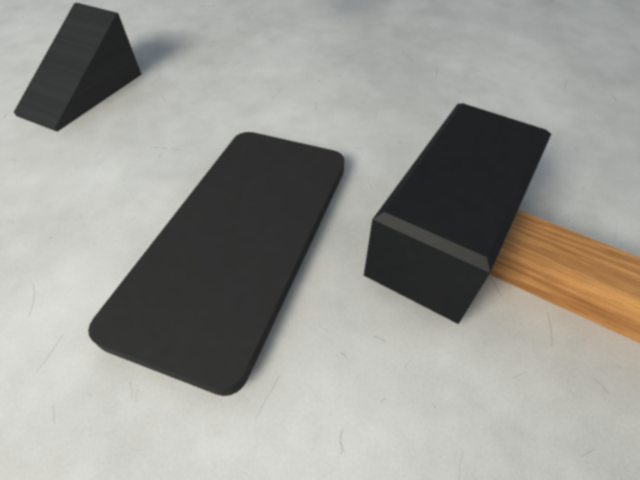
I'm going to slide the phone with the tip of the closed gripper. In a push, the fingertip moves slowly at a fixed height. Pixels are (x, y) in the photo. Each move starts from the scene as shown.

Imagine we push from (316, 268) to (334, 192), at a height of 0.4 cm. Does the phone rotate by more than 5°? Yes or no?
No

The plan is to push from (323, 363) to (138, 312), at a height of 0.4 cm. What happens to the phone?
It slides, and turns clockwise by about 35° (seen from above).

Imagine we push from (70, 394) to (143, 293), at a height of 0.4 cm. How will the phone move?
It slides, and turns clockwise by about 10° (seen from above).

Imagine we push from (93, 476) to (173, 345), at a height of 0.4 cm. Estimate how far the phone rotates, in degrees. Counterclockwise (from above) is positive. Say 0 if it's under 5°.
0

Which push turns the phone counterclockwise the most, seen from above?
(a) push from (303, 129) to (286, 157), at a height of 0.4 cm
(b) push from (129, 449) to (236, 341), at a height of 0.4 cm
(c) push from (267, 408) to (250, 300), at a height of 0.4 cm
(b)
